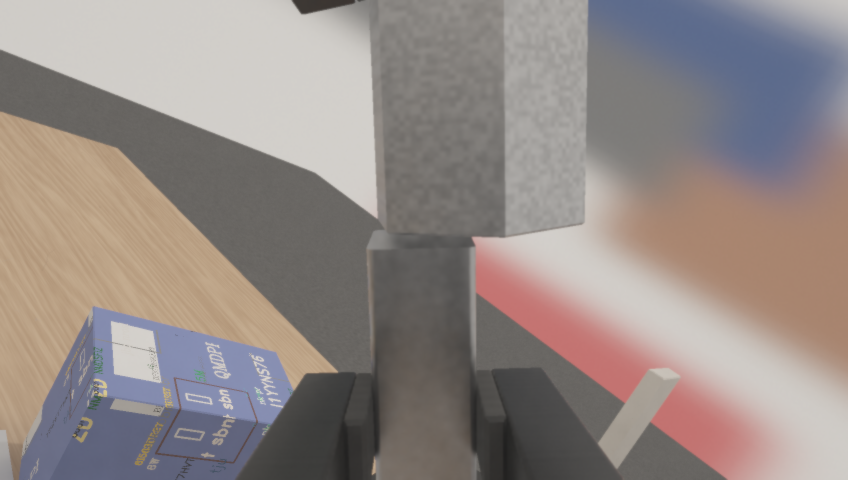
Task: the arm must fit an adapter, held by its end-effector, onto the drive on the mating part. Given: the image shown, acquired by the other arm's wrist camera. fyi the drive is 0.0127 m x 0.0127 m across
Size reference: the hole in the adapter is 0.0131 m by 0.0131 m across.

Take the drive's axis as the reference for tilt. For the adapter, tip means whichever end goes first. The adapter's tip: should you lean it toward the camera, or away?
away

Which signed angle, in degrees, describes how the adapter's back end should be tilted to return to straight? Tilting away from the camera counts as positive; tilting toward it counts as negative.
-2°

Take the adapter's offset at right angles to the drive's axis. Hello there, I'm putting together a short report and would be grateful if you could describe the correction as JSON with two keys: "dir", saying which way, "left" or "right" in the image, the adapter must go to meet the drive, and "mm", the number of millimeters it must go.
{"dir": "left", "mm": 6.8}

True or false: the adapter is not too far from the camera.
False

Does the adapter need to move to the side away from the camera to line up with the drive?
No

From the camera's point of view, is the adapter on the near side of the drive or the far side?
The far side.
